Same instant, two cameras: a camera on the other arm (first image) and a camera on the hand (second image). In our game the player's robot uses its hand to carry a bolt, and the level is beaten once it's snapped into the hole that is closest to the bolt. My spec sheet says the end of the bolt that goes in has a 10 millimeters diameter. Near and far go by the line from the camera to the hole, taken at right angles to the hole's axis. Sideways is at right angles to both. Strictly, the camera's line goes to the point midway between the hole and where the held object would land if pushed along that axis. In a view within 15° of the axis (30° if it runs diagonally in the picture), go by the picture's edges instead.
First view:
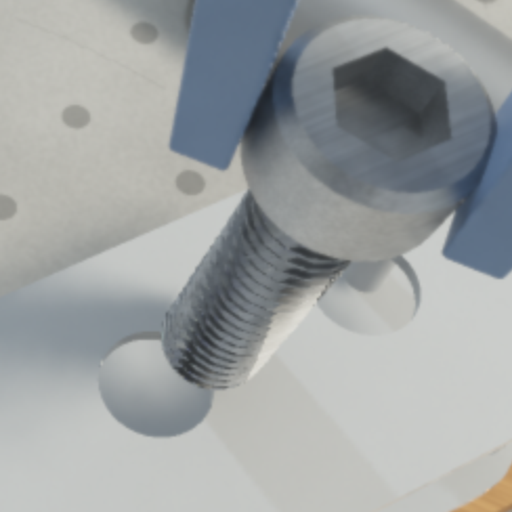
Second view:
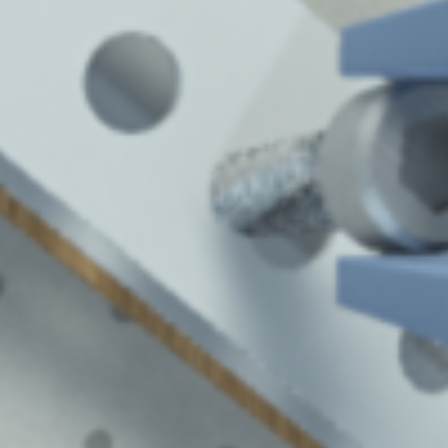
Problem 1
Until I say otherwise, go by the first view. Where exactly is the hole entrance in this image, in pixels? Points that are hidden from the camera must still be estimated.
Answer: (156, 383)
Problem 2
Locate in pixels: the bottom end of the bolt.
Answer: (210, 343)
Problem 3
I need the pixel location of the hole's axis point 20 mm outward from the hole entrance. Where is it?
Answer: (198, 278)
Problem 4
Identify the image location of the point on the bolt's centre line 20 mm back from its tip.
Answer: (281, 249)
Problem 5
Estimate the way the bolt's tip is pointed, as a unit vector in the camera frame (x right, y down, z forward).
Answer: [-0.11, 0.42, 0.90]
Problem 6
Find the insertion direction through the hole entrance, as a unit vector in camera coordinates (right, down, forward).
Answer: [-0.03, 0.48, 0.88]
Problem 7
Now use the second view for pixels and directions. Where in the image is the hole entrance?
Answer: (293, 221)
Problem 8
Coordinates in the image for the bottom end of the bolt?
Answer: (248, 193)
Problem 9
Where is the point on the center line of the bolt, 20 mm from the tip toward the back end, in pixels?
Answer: (328, 180)
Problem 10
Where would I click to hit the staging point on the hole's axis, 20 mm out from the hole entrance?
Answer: (371, 232)
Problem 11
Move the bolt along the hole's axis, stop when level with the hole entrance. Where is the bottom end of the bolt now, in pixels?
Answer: (246, 192)
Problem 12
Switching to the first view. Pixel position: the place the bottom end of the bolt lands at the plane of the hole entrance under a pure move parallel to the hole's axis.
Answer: (208, 347)
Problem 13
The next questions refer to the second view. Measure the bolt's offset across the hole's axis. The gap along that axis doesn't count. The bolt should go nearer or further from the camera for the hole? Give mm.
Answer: Further, 6 mm.
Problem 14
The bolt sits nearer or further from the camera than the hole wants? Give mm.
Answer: Nearer, 6 mm.
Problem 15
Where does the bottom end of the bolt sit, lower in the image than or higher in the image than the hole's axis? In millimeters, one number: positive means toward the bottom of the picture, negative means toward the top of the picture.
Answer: -2
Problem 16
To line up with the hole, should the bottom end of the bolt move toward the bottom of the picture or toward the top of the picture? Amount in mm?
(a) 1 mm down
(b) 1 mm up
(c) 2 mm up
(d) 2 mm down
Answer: d
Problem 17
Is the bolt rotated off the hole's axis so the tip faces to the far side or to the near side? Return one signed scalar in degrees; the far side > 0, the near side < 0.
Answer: -1
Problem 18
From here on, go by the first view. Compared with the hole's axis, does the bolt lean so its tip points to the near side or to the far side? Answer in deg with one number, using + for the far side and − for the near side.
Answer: 2
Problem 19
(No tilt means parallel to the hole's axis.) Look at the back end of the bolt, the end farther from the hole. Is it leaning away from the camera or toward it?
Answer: Toward it
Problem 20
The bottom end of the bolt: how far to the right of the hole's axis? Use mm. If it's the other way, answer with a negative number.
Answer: 3
